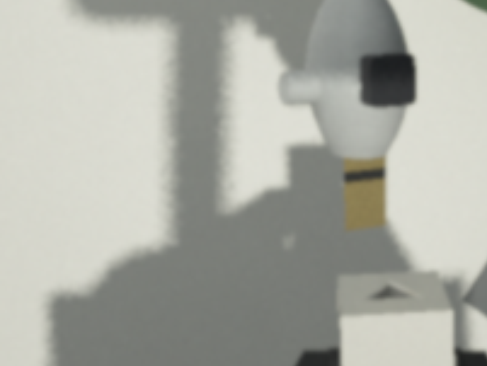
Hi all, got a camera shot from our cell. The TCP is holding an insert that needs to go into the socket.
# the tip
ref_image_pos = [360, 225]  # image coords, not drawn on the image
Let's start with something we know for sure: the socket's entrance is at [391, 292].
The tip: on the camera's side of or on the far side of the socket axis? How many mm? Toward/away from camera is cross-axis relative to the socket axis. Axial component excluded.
0.6 mm to the camera's side
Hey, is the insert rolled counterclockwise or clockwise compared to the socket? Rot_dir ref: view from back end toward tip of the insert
counterclockwise
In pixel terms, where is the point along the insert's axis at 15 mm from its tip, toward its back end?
[358, 117]
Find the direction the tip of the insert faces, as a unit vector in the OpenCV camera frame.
[0.02, 1.00, 0.04]
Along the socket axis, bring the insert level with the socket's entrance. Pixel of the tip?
[362, 294]
